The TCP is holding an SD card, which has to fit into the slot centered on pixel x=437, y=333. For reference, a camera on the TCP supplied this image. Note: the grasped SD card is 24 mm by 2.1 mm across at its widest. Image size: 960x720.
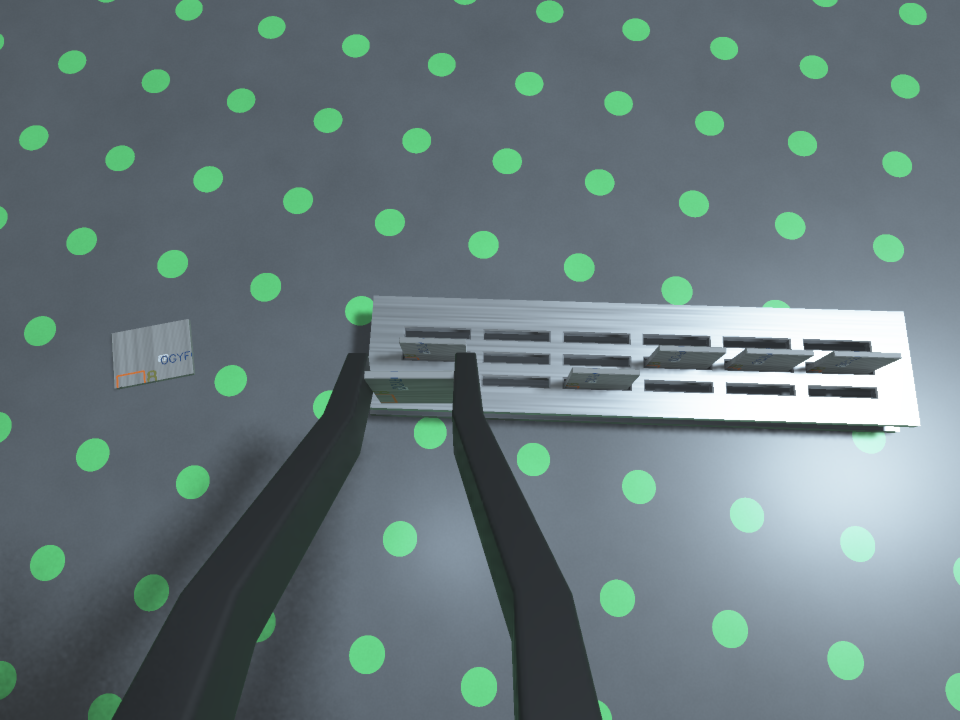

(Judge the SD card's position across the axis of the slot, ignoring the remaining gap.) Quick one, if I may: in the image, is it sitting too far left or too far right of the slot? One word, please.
left

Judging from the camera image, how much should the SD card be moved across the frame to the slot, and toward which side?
1.9 mm toward the right

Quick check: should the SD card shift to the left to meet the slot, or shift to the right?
It should shift to the right.

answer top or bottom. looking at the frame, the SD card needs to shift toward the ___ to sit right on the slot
top

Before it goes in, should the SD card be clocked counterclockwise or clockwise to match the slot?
clockwise

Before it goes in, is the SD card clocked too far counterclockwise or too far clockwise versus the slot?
counterclockwise
